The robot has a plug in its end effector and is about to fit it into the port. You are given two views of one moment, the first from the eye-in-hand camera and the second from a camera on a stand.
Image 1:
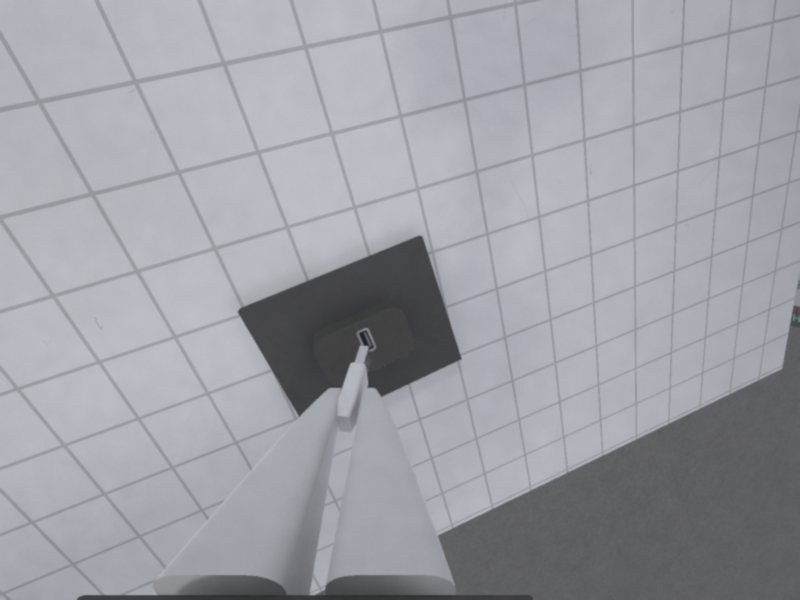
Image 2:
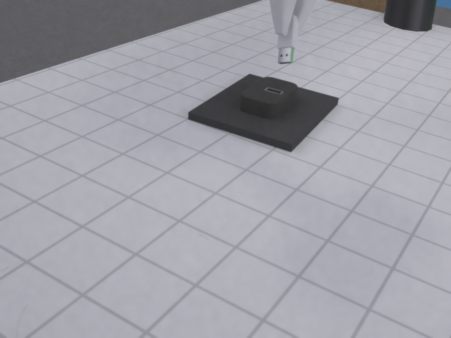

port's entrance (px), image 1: (366, 340)
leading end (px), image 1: (365, 353)
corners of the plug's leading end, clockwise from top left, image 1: (359, 345), (368, 346), (370, 362), (362, 361)
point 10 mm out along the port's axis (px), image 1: (369, 347)
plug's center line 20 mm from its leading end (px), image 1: (355, 387)
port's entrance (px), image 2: (274, 90)
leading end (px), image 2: (285, 63)
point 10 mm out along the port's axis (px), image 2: (275, 79)
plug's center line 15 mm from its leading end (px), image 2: (286, 44)
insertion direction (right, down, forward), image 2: [-0.09, 0.86, 0.50]
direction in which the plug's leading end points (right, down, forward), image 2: [-0.10, 0.99, -0.03]
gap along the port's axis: 24.5 mm
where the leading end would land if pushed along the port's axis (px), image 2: (280, 91)
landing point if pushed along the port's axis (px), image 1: (358, 335)
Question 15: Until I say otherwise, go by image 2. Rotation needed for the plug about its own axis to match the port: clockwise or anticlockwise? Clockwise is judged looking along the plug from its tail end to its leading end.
anticlockwise
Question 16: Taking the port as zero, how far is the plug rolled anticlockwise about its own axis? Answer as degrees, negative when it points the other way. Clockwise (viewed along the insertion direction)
-18
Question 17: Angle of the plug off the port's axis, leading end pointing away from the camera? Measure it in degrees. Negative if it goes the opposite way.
-32
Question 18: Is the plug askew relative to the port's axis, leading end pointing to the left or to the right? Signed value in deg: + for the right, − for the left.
3
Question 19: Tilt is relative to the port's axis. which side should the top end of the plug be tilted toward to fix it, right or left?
right
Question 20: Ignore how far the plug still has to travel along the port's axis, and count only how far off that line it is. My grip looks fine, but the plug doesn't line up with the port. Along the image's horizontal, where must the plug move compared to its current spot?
To the left of it.
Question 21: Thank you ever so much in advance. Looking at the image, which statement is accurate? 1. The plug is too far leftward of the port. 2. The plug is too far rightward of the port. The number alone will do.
2
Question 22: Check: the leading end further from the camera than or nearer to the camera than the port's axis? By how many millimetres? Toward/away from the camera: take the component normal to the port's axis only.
further, 0.8 mm
